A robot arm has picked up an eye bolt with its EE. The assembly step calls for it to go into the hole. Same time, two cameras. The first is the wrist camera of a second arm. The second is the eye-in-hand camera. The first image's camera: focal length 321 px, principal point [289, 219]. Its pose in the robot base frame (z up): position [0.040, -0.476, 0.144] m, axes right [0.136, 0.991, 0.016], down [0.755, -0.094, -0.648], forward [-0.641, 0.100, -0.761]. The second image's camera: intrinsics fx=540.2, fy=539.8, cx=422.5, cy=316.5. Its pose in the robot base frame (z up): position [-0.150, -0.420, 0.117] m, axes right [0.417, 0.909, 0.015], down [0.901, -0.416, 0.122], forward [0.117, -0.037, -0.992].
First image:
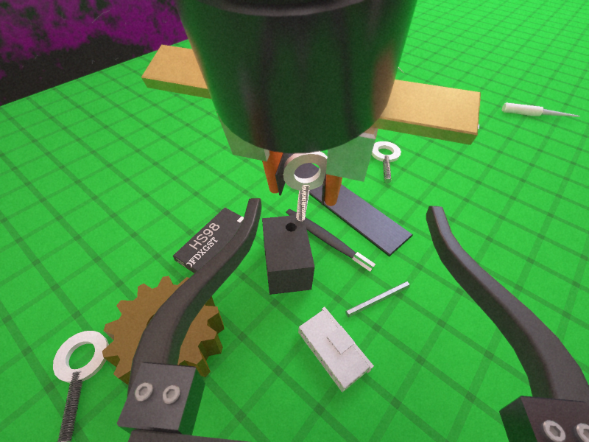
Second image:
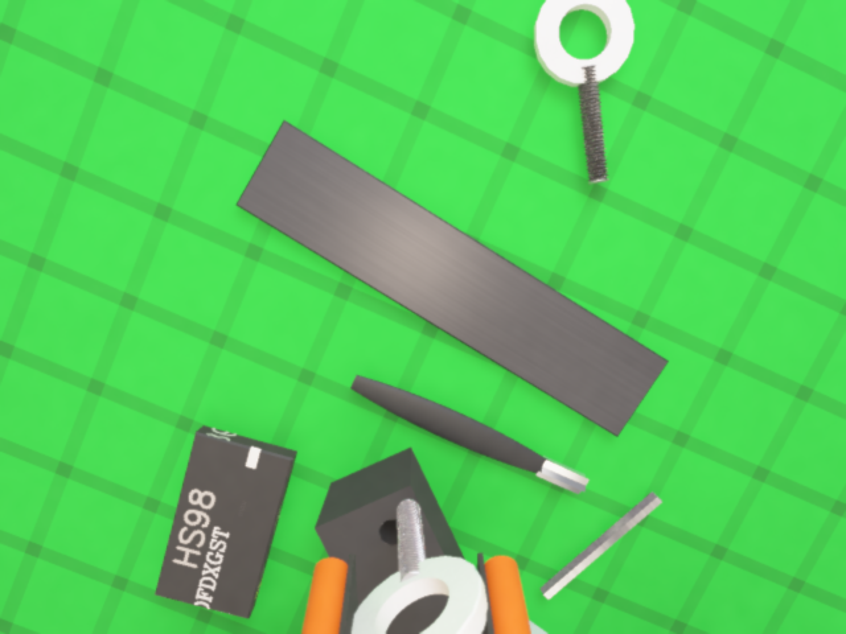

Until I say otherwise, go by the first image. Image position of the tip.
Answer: [300, 218]

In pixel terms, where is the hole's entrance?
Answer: [291, 227]

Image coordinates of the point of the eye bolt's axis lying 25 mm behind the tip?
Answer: [304, 190]

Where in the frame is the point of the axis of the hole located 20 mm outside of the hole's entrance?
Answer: [291, 205]

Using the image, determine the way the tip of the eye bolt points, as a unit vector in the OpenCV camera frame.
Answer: [-0.06, 0.64, 0.77]

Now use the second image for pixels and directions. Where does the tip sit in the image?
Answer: [408, 509]

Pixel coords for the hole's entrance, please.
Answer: [392, 532]

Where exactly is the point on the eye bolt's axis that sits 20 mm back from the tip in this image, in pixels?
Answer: [411, 553]

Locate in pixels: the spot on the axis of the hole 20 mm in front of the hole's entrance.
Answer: [389, 579]

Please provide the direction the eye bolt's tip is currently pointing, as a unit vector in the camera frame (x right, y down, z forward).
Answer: [-0.06, -0.12, 0.99]

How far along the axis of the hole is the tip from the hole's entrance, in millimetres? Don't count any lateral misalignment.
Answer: 2 mm

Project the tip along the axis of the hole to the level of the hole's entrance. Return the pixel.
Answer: [408, 505]

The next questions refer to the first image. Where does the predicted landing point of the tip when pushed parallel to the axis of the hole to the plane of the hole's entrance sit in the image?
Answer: [300, 220]

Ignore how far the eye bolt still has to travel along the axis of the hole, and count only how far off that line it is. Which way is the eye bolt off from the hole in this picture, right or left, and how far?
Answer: Right, 6 mm

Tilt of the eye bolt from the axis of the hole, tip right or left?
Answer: left

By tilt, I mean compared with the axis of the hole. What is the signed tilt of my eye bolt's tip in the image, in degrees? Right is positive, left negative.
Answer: -2.6°

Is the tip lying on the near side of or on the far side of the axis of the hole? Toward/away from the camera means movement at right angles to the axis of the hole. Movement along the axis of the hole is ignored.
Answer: far side

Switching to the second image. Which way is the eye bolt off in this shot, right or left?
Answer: It's off to the right.

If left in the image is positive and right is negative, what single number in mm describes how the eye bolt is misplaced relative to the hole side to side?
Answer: -4 mm

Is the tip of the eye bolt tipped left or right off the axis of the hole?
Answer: left

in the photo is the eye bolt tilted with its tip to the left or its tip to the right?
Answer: left
